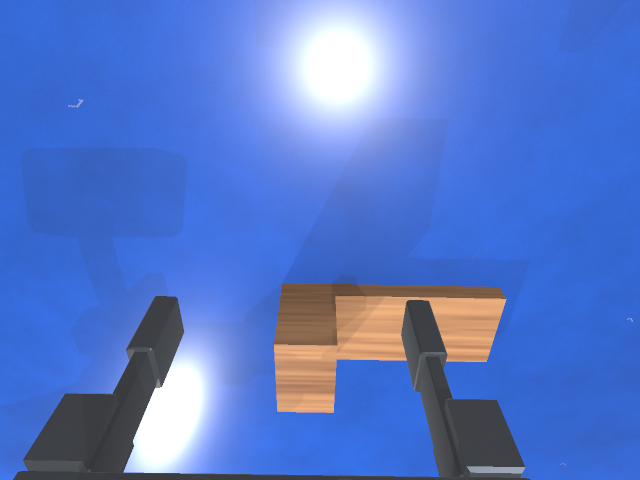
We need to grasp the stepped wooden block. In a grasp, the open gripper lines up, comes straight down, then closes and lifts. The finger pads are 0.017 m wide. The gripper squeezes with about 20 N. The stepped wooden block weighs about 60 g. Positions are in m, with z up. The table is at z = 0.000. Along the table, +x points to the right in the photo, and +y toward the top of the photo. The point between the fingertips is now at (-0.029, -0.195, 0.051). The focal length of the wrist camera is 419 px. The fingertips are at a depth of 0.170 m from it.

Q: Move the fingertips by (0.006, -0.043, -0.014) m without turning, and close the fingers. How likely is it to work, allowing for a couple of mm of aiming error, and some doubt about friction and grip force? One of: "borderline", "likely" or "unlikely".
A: likely

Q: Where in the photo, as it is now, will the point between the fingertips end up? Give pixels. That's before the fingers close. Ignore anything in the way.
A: (309, 364)
